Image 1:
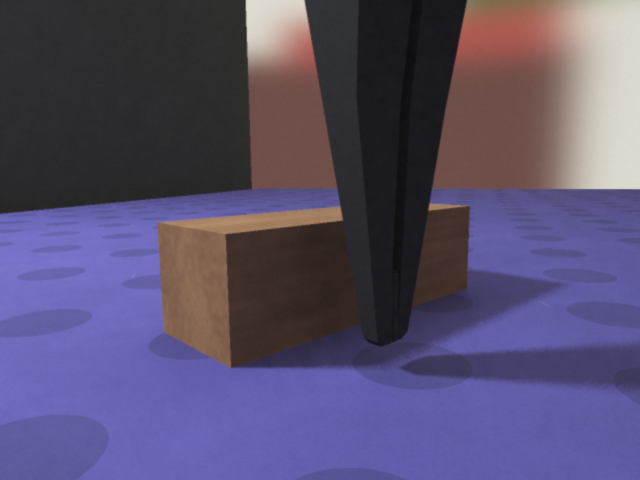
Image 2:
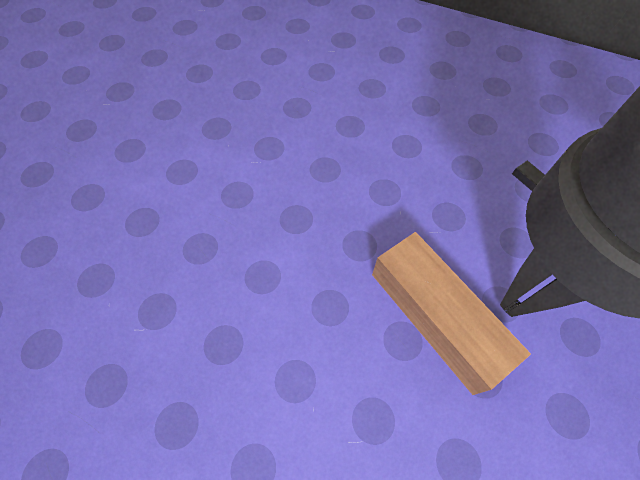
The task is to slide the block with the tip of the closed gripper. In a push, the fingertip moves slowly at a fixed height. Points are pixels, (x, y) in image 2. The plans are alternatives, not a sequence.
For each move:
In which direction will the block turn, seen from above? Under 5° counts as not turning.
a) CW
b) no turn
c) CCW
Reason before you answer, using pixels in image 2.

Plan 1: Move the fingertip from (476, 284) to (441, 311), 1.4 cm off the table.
Center of mass: (443, 310)
The line of the push goes through the center of mass.
That leaves almost no lever to turn it.
Answer: b

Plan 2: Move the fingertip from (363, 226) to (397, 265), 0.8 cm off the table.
Center of mass: (443, 310)
The line of the push goes through the center of mass.
That leaves almost no lever to turn it.
Answer: b

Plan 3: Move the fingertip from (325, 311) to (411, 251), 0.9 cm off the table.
Center of mass: (443, 310)
Looking along the push, its line passes 5.0 cm left of the center of mass.
Pushing on the left turns it clockwise.
Answer: a

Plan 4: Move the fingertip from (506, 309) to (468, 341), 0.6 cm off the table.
Center of mass: (443, 310)
Looking along the push, its line passes 2.7 cm left of the center of mass.
Pushing on the left turns it clockwise.
Answer: a

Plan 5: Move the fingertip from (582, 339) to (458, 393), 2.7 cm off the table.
Center of mass: (443, 310)
Looking along the push, its line passes 5.2 cm left of the center of mass.
Pushing on the left turns it clockwise.
Answer: a
